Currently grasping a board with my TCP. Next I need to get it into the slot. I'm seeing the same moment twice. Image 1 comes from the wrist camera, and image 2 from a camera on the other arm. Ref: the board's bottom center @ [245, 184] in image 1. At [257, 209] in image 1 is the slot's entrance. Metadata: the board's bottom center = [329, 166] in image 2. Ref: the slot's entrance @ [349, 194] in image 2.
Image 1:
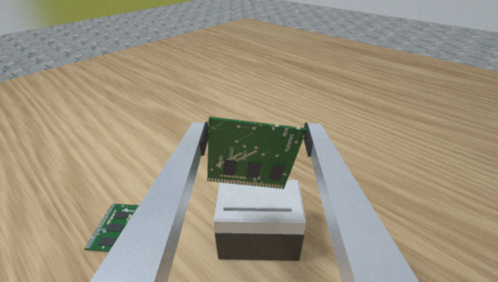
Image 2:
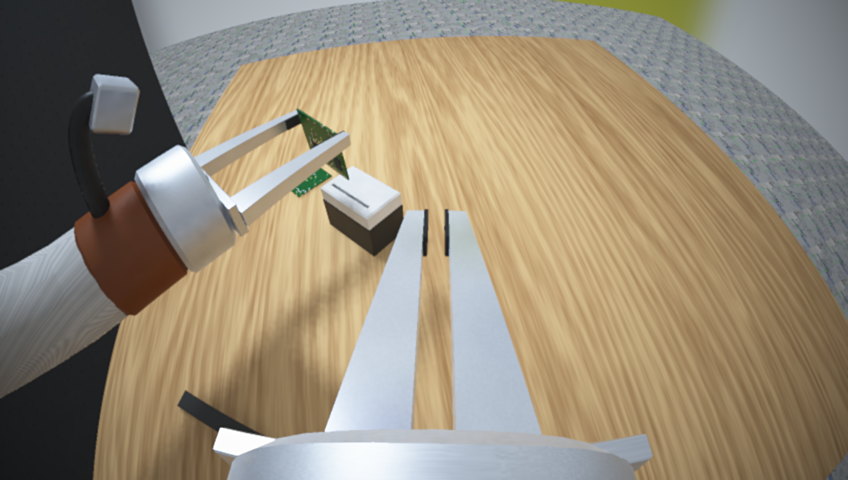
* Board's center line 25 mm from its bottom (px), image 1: [251, 159]
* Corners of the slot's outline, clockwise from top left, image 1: [223, 207], [292, 208], [292, 211], [223, 210]
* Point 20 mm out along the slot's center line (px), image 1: [258, 190]
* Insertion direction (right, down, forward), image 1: [0.00, 0.80, 0.60]
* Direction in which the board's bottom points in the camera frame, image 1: [-0.13, 0.70, 0.71]
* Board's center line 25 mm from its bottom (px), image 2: [323, 145]
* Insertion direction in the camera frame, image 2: [0.01, 0.66, 0.75]
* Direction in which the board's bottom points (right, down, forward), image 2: [0.00, 0.50, 0.86]
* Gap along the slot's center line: 34.8 mm
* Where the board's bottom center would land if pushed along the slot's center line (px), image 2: [337, 196]
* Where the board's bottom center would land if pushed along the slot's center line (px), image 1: [246, 218]
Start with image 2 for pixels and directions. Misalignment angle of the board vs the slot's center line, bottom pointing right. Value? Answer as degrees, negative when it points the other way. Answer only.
3
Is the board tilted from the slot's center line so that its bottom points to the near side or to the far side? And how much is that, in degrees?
11 deg to the far side
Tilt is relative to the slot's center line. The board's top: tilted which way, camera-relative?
Toward the camera.
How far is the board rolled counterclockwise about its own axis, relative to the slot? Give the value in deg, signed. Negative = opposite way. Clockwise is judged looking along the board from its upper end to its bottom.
0
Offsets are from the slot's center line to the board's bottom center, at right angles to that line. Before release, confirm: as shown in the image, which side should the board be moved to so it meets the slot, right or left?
Right
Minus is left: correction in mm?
11.4 mm
